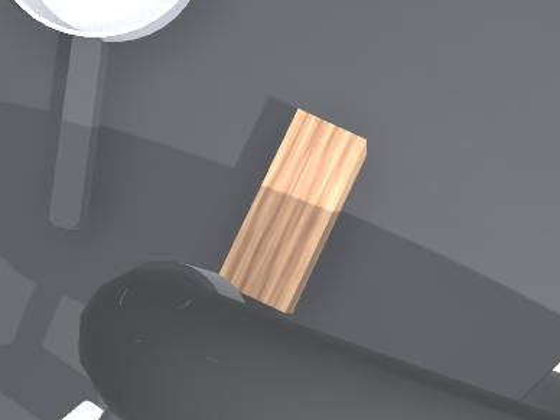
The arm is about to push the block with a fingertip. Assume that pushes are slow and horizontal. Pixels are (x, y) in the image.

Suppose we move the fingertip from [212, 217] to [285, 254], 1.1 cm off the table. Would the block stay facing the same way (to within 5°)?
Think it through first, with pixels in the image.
In the image, it goes mostly right.
The center of mass is at [295, 214].
The push's line passes below the center of mass.
Pushing right, below the center of mass, turns it counterclockwise.
Answer: No
